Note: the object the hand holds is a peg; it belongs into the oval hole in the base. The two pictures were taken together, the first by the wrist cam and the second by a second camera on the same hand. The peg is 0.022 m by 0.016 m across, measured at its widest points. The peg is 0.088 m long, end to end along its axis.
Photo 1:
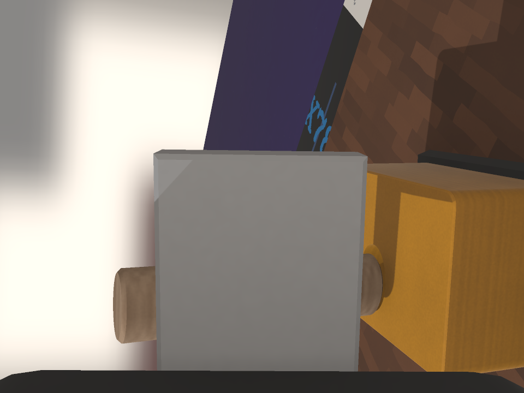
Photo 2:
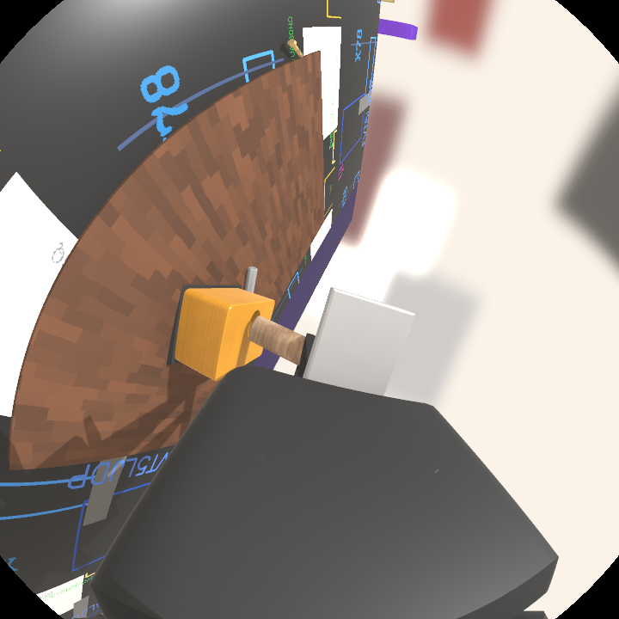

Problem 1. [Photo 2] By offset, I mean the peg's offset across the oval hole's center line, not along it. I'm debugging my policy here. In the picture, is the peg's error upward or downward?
Downward

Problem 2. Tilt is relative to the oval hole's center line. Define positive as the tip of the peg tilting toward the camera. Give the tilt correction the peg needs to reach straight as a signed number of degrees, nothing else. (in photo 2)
7

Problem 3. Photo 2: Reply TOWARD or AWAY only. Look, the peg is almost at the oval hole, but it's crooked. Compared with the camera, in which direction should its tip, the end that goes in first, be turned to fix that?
TOWARD

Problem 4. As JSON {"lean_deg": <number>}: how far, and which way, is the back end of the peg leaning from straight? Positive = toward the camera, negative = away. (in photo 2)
{"lean_deg": 7}

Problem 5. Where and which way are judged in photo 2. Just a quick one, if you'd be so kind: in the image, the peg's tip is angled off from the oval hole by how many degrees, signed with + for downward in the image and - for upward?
-5°

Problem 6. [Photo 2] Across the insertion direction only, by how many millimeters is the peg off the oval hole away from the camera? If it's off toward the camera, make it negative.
-7.3 mm

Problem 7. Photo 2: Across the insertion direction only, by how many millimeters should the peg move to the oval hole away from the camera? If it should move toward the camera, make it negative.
+7.3 mm

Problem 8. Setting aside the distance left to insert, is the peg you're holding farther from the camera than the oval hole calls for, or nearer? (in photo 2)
Nearer
